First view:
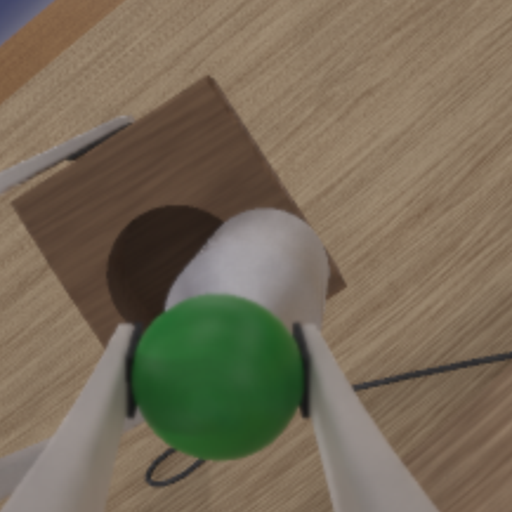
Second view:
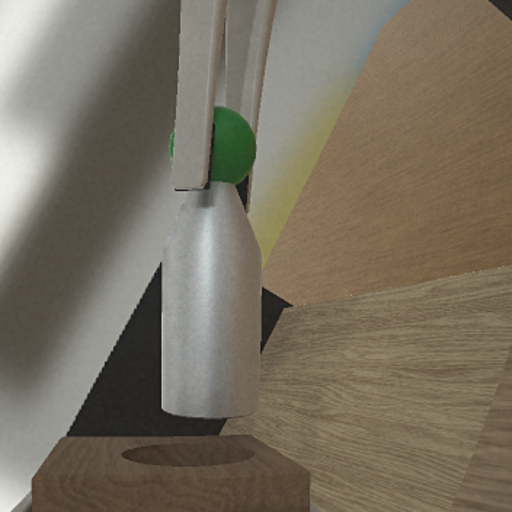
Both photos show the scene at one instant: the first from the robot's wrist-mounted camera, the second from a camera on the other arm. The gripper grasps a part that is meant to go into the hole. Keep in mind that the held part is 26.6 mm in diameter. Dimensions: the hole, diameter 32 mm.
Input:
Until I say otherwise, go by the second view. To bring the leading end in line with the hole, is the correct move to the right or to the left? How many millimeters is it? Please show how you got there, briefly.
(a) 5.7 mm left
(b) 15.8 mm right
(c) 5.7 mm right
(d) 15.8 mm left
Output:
Leading end at [210, 408], hole at [188, 453]
Gap along the axis ≈ 9.0 mm
Pushed straight in, it lands at [210, 441]
Its miss has a component of 22.1 px to the right
Scale that way ≈ 3.91 px/mm
Offset = 22.1 / 3.91 = 5.7 mm
=> a
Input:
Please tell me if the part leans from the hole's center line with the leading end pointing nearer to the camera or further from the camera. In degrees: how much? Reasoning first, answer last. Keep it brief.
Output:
If it were straight, the part would be seen about 84° from end-on
It's seen about 78° from end-on
Its tail end leans 84 - 78 = 6° nearer to the camera, so its leading end points further from the camera
=> Further, 6°
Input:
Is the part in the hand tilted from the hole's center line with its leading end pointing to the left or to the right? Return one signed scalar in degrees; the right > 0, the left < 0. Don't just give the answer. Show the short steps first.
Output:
Leading end at [210, 408]
50 mm back along its center line: [212, 222]
If it were straight, that would be at [208, 226]
The difference has a component of 3.5 px to the right
At about 3.67 px/mm, that's 3.5 / 3.67 = 1.0 mm
Its tail end leans asin(1.0 / 50) = 1° that way, so its leading end points to the left
=> -1
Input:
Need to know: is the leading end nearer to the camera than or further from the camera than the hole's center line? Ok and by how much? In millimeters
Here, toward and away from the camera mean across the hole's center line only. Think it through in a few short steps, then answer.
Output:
Leading end at [210, 408], hole at [188, 453]
Gap along the axis ≈ 9.0 mm
Pushed straight in, it lands at [210, 441]
Its miss has a component of 12.1 px further from the camera
Scale that way ≈ 0.63 px/mm
Offset = 12.1 / 0.63 = 19.2 mm
=> Further, 19.2 mm
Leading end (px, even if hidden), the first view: [266, 269]
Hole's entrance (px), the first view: [177, 276]
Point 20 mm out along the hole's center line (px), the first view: [167, 291]
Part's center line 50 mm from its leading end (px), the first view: [236, 336]
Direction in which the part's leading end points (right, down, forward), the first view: [0.08, 0.04, 1.00]
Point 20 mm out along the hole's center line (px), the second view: [187, 370]
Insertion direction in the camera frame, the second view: [0.01, 1.00, -0.09]
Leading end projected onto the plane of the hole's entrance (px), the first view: [266, 263]
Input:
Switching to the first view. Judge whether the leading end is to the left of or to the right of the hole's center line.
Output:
Right
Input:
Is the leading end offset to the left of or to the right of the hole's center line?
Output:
Right
